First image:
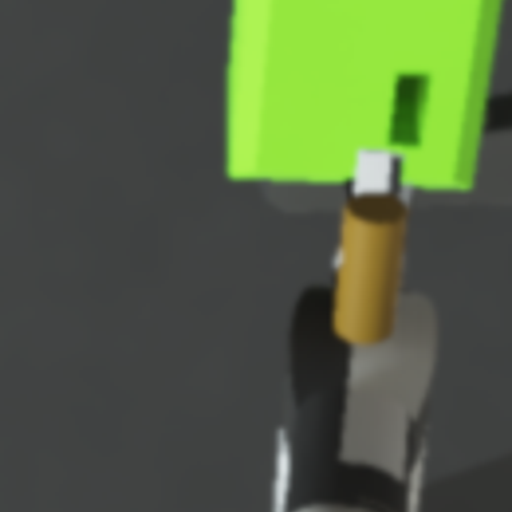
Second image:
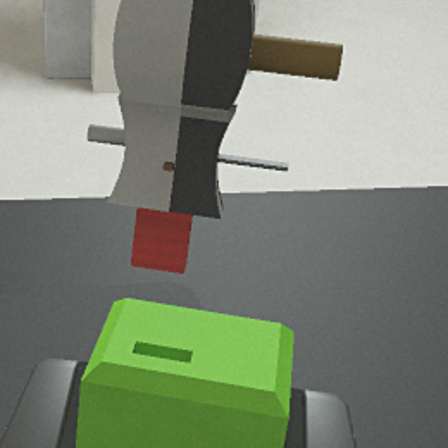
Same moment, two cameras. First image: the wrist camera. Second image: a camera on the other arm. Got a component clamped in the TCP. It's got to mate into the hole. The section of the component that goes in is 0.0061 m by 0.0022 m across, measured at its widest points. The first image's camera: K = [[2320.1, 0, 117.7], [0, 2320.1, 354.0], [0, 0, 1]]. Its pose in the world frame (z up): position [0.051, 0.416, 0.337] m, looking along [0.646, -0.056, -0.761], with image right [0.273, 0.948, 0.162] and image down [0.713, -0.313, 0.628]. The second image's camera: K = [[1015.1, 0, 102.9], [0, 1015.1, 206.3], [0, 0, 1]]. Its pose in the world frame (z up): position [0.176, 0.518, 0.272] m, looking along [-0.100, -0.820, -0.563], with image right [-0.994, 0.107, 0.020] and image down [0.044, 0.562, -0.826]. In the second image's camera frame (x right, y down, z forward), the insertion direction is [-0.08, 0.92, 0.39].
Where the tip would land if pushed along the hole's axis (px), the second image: (150, 337)
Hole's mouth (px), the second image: (162, 352)
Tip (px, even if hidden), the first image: (377, 196)
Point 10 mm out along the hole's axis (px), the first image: (417, 183)
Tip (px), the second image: (158, 267)
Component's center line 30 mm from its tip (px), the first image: (351, 457)
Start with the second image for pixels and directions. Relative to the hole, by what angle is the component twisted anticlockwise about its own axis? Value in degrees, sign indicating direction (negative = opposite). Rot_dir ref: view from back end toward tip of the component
1
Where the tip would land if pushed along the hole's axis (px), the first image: (371, 128)
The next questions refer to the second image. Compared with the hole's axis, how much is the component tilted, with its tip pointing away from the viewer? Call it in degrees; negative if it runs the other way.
-6
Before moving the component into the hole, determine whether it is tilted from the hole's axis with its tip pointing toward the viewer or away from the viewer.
Toward
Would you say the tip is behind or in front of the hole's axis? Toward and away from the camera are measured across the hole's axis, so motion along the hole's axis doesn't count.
Behind
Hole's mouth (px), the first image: (409, 110)
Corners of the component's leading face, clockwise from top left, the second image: (133, 260), (186, 268), (184, 274), (130, 266)
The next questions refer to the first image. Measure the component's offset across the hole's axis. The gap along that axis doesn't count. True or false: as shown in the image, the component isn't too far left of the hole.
False
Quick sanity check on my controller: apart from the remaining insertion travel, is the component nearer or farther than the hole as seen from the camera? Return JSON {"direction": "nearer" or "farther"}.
{"direction": "farther"}
